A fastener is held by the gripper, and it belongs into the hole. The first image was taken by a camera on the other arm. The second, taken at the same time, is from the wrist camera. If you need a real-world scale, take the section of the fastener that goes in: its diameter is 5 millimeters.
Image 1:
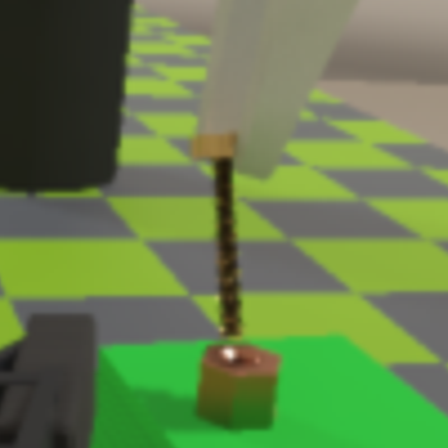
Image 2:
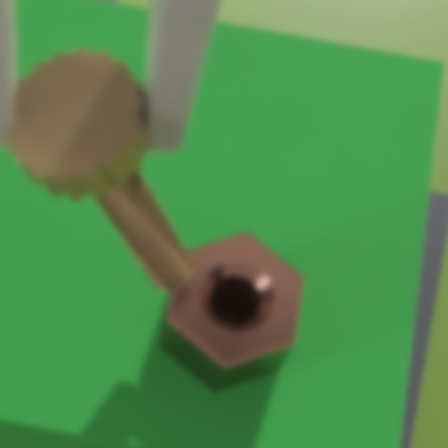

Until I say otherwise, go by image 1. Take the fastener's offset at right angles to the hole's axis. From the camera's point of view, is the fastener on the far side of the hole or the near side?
The far side
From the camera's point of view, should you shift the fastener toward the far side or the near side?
The near side
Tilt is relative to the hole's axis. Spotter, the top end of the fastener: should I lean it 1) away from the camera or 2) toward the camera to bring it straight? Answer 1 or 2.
2
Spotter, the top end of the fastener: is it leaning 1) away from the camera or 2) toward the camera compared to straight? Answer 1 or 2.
1
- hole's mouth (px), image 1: x=241, y=356
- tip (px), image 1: x=231, y=337
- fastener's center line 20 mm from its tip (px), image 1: x=226, y=228
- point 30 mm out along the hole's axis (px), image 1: x=259, y=194
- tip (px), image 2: x=173, y=272
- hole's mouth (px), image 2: x=236, y=296
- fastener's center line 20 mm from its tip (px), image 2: x=125, y=198
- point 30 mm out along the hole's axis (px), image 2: x=280, y=182
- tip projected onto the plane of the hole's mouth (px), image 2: x=172, y=275
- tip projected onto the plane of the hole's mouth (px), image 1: x=231, y=341
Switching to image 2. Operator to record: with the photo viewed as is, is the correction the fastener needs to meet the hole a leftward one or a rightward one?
Rightward
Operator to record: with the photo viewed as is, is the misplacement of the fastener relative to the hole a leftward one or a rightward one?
Leftward
